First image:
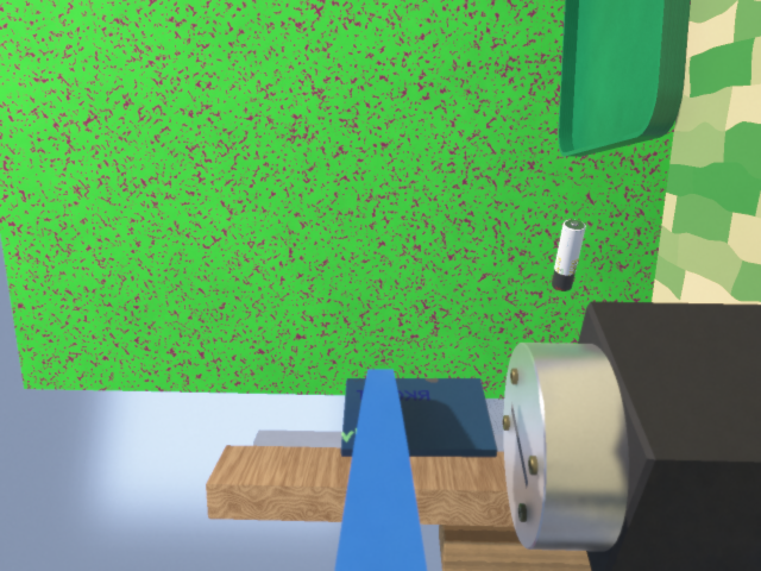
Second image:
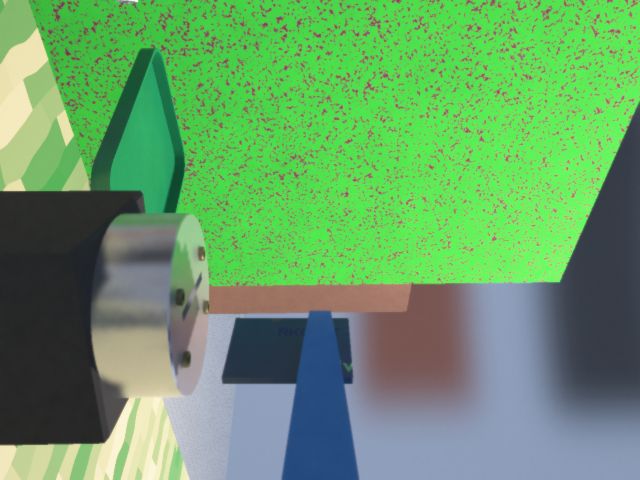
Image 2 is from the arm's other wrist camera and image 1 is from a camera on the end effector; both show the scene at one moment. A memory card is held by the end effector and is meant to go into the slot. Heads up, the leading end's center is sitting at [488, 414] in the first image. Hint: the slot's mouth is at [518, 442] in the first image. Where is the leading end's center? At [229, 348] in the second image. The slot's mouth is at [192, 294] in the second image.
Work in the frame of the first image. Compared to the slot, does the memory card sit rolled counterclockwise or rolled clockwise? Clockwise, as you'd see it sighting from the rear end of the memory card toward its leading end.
Counterclockwise

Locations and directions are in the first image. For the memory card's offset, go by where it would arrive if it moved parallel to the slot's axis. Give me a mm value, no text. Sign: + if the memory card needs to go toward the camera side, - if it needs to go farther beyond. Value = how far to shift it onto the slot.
-13.0

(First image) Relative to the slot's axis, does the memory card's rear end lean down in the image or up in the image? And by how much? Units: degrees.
Down, 1°

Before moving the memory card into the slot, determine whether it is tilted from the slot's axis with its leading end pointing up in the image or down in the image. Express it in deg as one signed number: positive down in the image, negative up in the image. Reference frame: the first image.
-1

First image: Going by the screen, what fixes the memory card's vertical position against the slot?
Bring it lower

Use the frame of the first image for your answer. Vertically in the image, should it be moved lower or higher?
Lower
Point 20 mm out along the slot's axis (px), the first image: [435, 440]
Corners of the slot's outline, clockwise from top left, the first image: [512, 401], [528, 482], [526, 489], [510, 408]
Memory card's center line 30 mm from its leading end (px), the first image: [352, 414]
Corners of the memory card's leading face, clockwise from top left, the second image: [235, 317], [236, 323], [221, 383], [221, 377]
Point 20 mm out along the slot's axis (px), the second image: [269, 293]
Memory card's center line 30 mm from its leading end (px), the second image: [343, 348]
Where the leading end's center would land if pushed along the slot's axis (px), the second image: [194, 348]
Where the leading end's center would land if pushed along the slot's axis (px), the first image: [529, 415]
